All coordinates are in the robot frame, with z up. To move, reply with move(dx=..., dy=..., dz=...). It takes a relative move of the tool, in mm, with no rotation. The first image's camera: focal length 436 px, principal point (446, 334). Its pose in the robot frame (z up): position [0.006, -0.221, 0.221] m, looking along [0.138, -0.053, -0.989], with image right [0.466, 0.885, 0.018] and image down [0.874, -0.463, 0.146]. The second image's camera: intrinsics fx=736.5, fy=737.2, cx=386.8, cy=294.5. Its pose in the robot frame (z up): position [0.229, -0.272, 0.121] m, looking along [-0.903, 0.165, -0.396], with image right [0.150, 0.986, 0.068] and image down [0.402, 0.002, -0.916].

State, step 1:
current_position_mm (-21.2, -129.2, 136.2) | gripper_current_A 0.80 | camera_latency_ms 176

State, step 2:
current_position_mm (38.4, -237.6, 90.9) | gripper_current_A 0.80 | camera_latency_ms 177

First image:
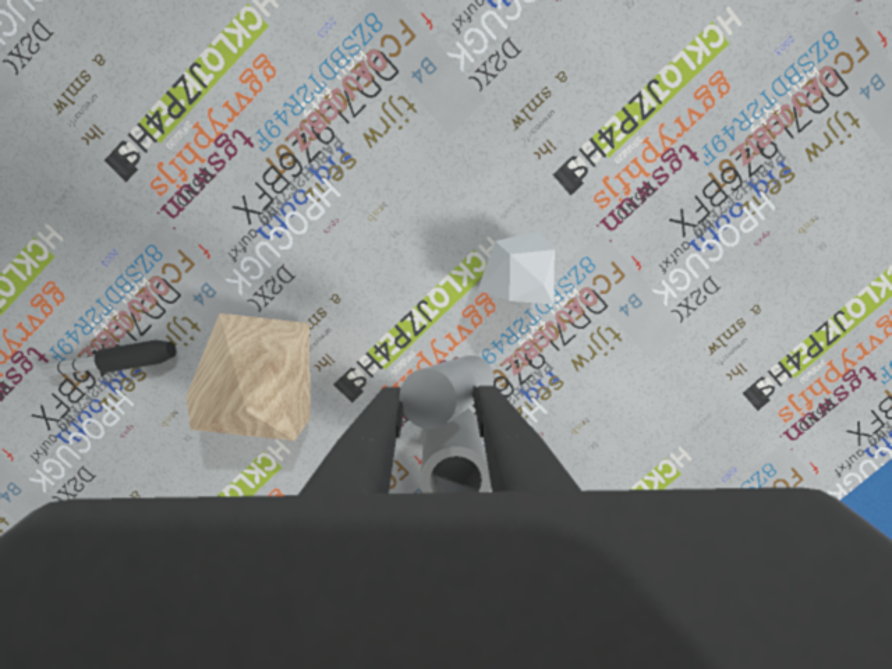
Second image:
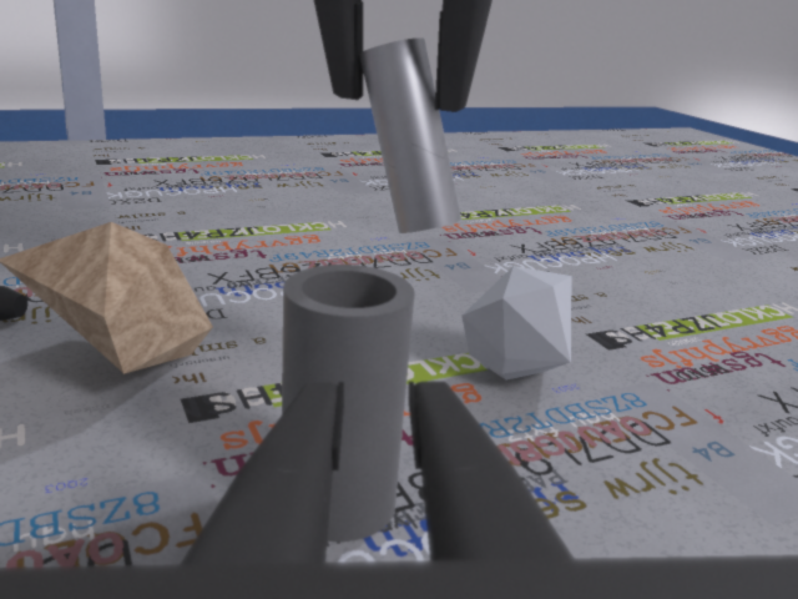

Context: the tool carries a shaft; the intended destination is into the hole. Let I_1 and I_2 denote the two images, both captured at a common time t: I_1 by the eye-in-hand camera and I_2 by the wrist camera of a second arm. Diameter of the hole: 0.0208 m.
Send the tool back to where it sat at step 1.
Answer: move(dx=-59.6, dy=108.4, dz=45.3)

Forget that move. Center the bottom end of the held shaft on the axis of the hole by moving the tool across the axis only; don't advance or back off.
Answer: move(dx=35.3, dy=-25.0, dz=0.0)
